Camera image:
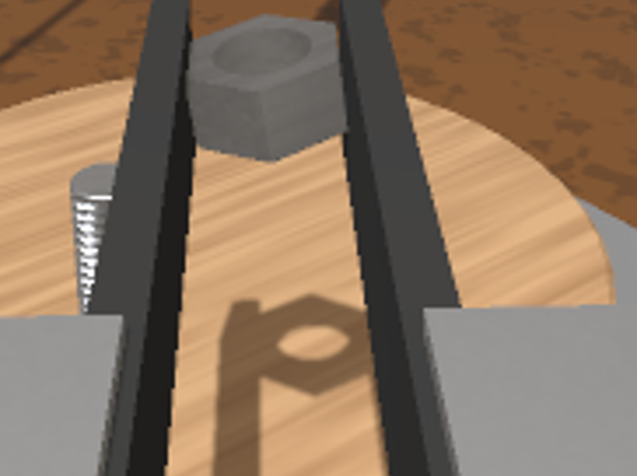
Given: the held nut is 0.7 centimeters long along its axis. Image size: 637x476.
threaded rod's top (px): (106, 178)
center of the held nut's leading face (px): (273, 120)
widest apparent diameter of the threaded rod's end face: 73 px
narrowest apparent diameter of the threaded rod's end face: 36 px
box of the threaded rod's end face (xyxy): [70, 160, 142, 197]
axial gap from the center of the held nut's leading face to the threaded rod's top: 14.9 mm
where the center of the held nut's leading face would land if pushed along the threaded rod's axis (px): (275, 268)

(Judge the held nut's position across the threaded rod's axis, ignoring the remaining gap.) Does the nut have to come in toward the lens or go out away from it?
out

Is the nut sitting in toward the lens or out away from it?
in

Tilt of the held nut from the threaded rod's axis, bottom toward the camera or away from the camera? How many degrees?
away, 2°

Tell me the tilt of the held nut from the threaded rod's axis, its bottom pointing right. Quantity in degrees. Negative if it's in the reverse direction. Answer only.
8
